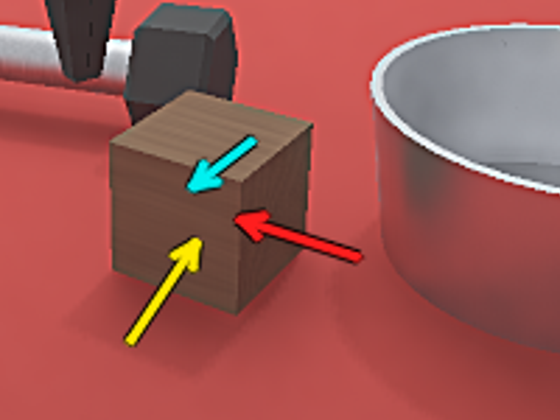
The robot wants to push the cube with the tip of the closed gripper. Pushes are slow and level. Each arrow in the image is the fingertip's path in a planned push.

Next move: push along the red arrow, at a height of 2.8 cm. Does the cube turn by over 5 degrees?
Yes.
